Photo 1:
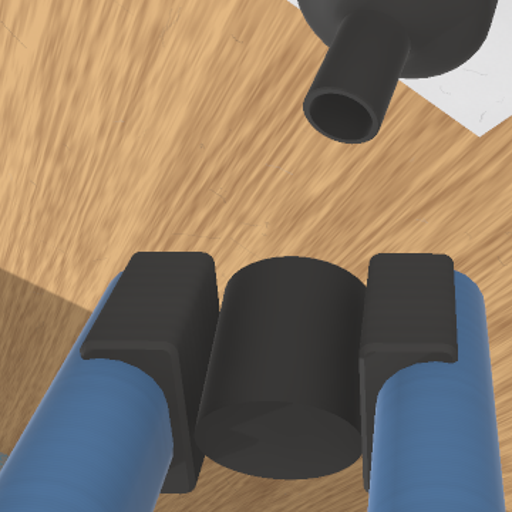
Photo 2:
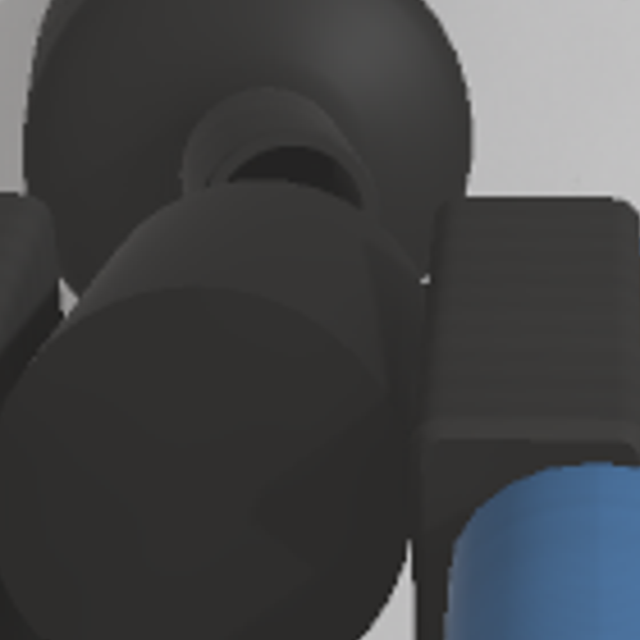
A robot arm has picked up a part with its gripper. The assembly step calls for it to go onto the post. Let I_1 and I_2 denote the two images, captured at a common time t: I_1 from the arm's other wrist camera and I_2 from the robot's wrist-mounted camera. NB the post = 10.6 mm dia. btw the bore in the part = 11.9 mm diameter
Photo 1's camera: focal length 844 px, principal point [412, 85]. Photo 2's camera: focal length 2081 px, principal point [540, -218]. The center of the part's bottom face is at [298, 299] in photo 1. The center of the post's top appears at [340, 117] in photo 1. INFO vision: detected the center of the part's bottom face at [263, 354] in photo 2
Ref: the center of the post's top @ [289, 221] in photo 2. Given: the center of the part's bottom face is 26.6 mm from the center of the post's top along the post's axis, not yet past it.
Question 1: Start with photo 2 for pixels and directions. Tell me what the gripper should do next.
Tilt the part's back end 14° right and 3° up in the image, pivoting on its leading end. Move the part 3.9 mm right. Then guide it straight on.
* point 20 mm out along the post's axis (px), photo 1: [286, 242]
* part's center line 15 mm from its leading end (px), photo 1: [280, 435]
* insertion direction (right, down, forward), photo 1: [0.25, -0.69, 0.68]
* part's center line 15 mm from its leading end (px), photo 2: [202, 491]
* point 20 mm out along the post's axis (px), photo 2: [332, 310]
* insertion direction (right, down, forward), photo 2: [-0.22, 0.00, 0.98]
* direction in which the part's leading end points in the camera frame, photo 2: [0.02, -0.06, 1.00]
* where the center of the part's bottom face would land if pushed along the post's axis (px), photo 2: [220, 226]
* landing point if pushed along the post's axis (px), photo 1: [369, 122]
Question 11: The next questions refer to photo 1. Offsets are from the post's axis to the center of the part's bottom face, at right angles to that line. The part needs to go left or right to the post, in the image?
Left
